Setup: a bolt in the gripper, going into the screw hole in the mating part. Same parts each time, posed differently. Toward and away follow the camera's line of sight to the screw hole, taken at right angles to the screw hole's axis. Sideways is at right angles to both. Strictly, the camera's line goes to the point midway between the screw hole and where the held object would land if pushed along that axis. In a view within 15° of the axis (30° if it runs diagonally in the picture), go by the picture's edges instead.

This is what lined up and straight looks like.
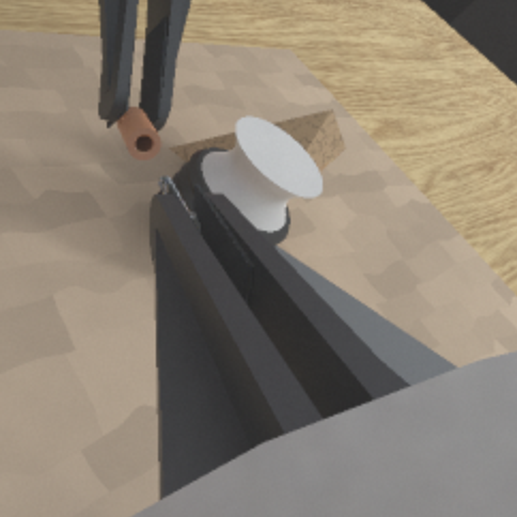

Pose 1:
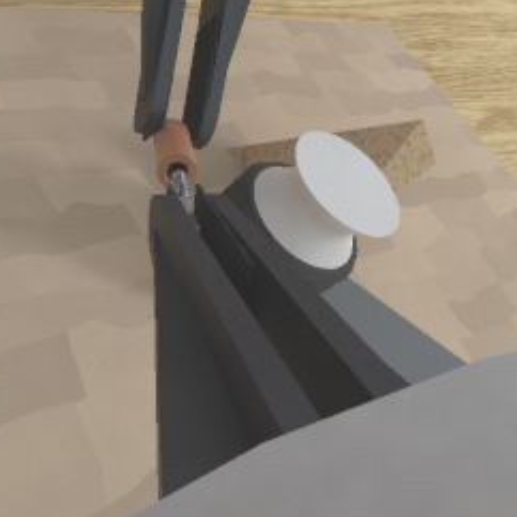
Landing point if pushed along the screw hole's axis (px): (178, 172)

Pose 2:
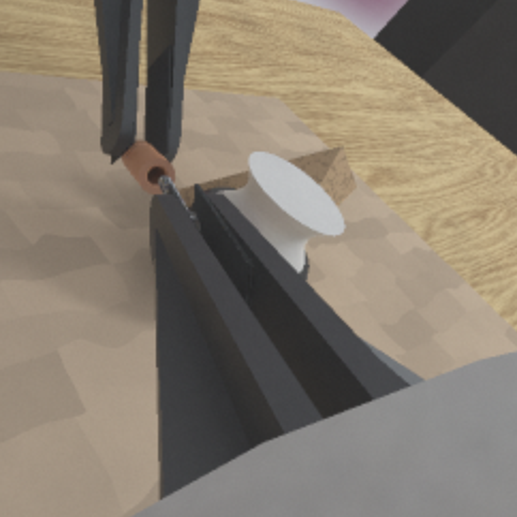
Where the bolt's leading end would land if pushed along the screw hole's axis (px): (153, 170)

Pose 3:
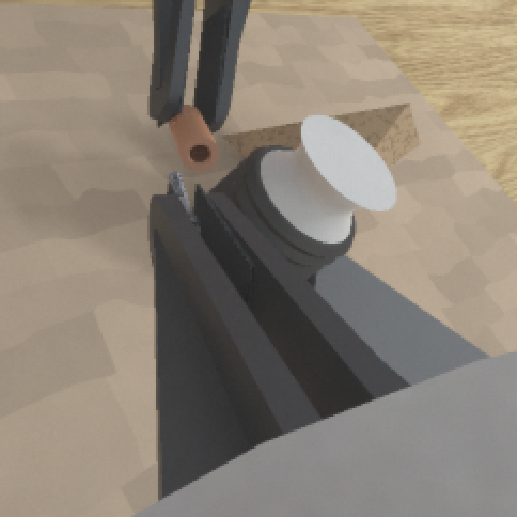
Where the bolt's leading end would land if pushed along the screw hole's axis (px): (168, 156)

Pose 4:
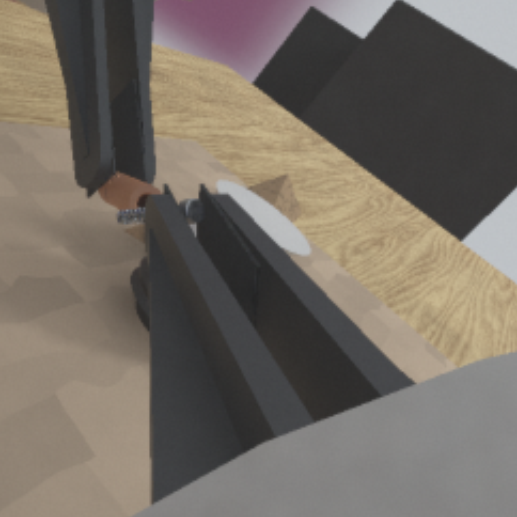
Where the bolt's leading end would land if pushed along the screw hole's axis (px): (108, 209)

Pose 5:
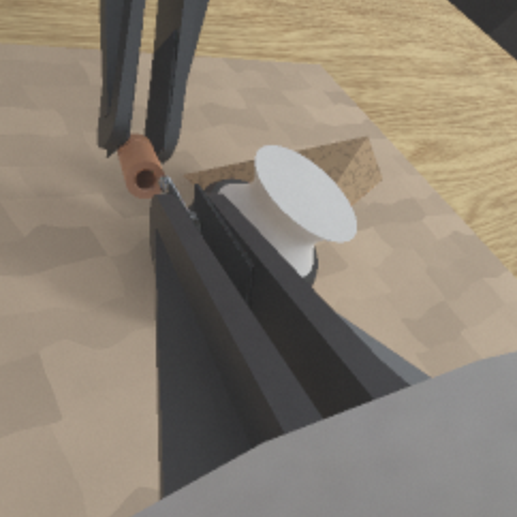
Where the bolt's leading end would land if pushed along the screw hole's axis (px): (163, 179)
